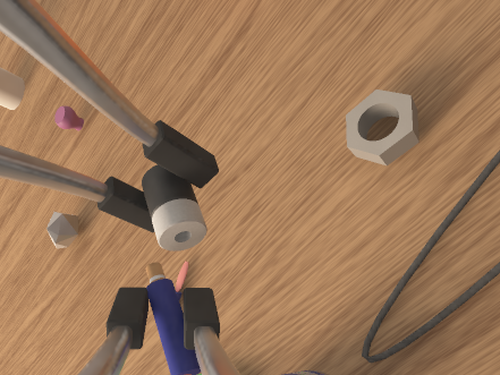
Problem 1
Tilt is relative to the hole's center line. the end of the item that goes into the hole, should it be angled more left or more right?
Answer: right

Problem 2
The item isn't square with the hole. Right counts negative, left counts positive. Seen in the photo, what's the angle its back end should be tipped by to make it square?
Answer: 1.8°

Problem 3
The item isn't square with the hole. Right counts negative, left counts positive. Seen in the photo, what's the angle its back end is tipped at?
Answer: -1.8°

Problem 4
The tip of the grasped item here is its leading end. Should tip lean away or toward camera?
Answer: away

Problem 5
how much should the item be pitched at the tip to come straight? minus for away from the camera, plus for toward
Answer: -2.0°

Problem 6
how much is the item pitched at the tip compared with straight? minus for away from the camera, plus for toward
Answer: +2.0°

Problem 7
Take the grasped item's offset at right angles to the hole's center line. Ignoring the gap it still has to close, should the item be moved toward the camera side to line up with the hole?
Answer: Yes

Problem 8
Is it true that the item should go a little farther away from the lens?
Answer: No

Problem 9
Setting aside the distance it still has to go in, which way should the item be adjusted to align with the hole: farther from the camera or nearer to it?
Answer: Nearer

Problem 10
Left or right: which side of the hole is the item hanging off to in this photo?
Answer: left

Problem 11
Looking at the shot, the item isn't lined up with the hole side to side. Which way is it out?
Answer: Left
